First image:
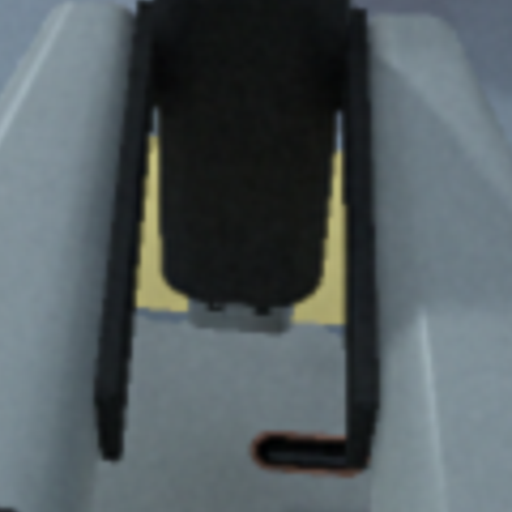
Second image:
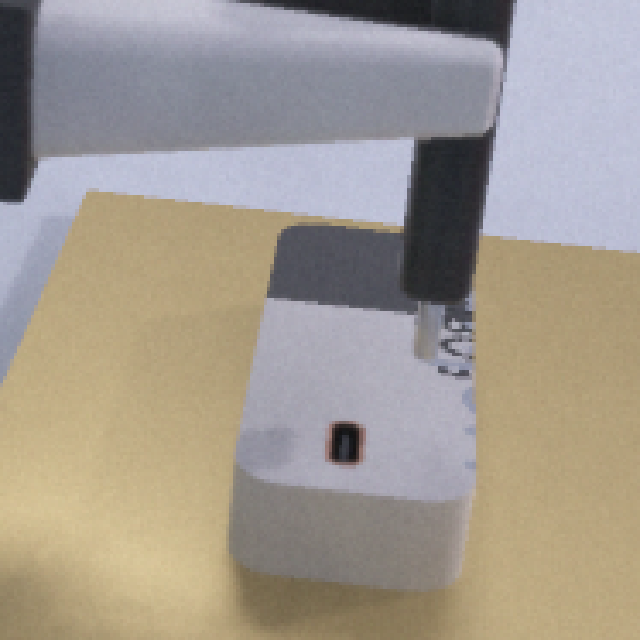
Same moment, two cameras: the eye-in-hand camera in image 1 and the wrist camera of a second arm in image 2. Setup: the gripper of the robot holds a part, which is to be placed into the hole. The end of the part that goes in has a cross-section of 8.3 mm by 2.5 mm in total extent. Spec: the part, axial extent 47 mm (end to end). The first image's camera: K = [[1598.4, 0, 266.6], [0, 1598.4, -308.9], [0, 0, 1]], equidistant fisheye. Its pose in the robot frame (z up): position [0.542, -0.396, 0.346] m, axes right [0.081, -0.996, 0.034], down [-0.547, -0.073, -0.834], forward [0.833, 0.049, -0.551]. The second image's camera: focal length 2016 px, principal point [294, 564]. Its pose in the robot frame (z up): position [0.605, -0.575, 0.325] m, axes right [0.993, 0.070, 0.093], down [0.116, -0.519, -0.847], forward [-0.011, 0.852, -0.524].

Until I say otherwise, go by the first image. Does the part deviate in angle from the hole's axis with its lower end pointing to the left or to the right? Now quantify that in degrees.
0 degrees
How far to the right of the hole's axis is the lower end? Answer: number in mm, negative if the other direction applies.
-6
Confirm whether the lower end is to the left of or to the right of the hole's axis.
Left
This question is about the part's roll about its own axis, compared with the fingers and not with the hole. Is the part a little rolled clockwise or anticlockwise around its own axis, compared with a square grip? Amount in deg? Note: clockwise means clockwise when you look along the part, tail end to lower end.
3 degrees clockwise
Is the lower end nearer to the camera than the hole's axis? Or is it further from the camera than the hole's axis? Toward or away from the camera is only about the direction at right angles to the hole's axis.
Further
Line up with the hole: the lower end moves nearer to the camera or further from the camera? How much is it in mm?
7 mm nearer
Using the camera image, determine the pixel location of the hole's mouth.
[310, 453]
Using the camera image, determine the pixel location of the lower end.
[239, 320]
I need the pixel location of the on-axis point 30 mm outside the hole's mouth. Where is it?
[334, 234]
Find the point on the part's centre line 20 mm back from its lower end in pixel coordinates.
[245, 161]
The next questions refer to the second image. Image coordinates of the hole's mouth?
[345, 443]
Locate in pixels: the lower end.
[425, 344]
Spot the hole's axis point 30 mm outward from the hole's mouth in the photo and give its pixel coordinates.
[380, 156]
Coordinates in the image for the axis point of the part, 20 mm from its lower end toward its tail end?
[452, 153]
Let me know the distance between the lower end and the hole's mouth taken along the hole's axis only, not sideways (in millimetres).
9
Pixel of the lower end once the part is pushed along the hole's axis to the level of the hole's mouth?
[414, 421]
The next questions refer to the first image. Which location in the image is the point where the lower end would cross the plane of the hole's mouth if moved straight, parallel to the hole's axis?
[237, 377]
